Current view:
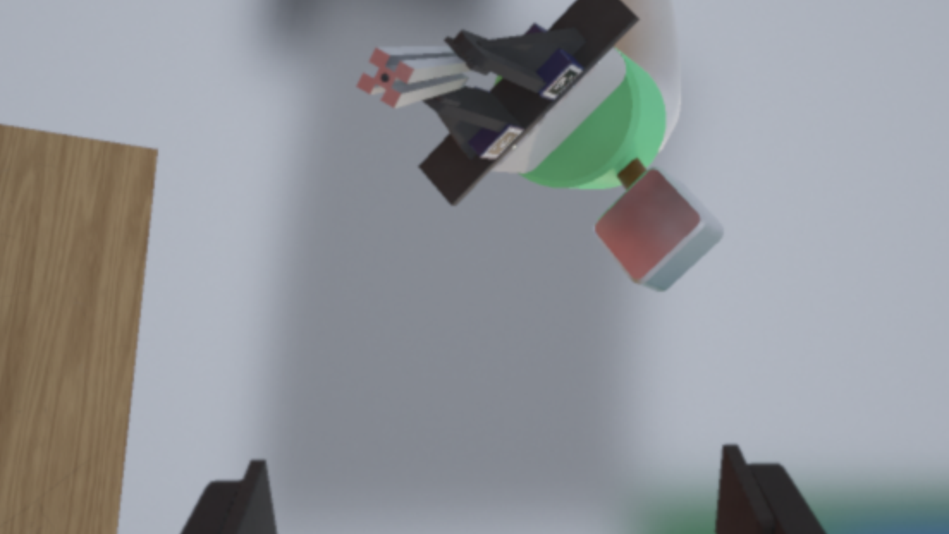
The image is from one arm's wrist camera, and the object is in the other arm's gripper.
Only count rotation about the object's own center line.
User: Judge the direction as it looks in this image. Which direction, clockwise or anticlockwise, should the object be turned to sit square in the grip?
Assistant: clockwise
